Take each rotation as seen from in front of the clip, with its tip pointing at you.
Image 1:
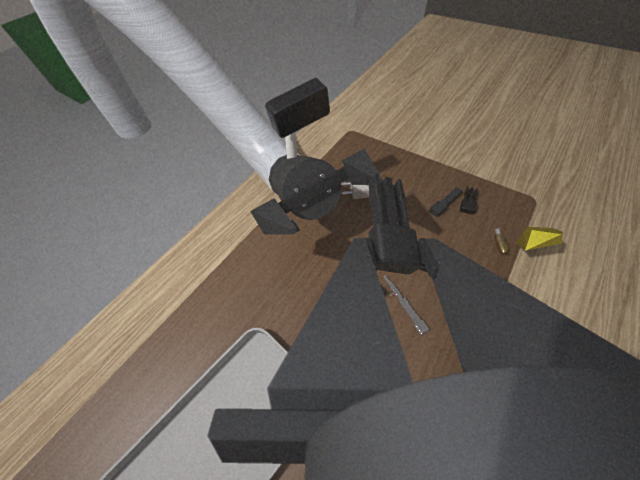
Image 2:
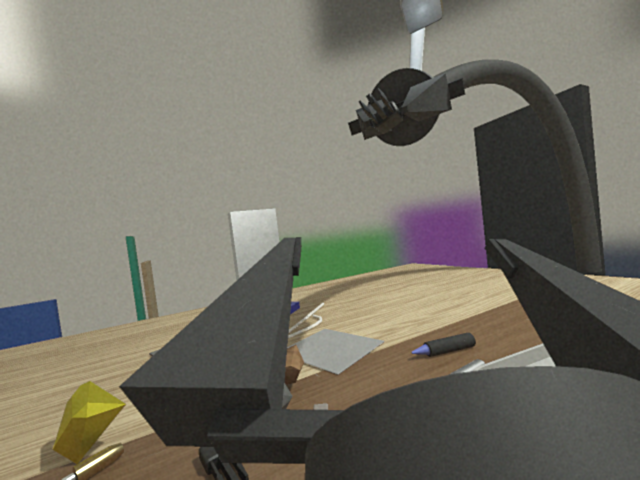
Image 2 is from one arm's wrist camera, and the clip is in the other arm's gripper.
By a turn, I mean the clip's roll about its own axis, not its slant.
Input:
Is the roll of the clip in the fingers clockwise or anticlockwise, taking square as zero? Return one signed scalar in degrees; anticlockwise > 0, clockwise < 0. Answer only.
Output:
18

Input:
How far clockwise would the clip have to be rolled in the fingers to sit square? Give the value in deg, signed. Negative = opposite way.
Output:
18
